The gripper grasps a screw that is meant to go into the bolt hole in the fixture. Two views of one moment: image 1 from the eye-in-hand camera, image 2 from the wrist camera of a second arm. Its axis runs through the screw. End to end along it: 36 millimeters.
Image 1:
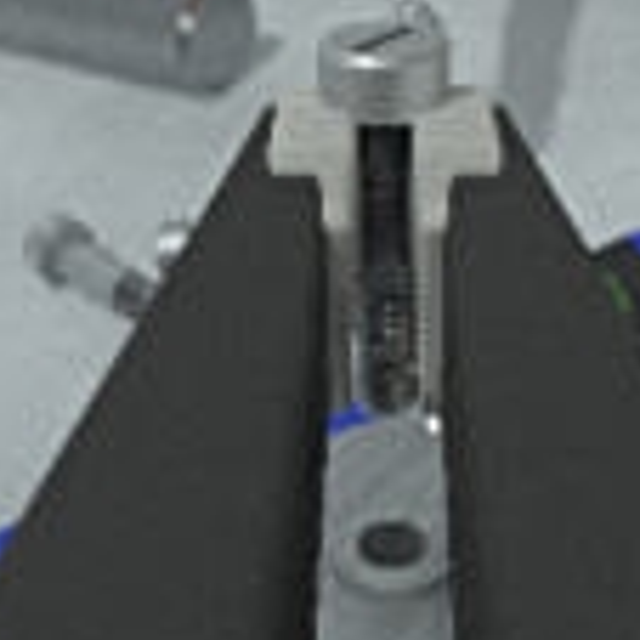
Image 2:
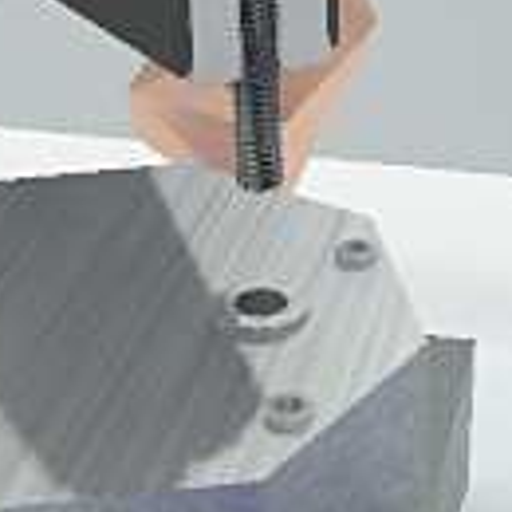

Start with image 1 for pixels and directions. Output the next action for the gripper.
Shift the screw 0.7 mm to the right. Then push it straight in.
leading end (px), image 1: [385, 399]
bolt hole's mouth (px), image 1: [392, 544]
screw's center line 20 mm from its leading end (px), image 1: [385, 210]
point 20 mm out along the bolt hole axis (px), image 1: [392, 374]
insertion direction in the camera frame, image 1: [0.00, 0.93, 0.38]
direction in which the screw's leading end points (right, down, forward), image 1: [0.00, 0.93, 0.38]
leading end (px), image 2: [260, 184]
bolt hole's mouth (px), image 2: [260, 302]
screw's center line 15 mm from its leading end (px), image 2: [256, 74]
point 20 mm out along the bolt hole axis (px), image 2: [254, 164]
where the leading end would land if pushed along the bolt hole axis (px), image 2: [265, 301]
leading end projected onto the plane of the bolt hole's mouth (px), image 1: [386, 544]
